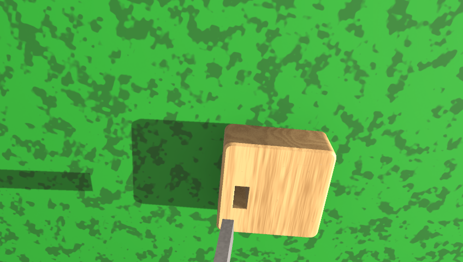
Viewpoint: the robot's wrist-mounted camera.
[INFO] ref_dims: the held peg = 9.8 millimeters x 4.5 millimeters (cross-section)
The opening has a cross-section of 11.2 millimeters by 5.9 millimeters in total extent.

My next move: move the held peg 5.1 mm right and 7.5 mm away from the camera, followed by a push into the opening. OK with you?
No. That move goes the wrong way. Tilt the held peg's back end 6 degrees right, pivoting on its tip. Roll it 4 degrees clockwise, as seen from its back end. Shift the held peg 5.1 mm right and 7.5 mm towards the camera. Then guide it straight in.
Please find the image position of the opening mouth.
[240, 197]
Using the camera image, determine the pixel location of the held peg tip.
[227, 229]
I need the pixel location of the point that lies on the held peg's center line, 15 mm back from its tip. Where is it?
[222, 257]
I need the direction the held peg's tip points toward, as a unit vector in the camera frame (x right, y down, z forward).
[0.11, -0.43, 0.89]
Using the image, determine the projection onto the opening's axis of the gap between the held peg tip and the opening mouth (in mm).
10.5 mm
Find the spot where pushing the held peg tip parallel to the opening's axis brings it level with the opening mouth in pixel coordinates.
[228, 212]
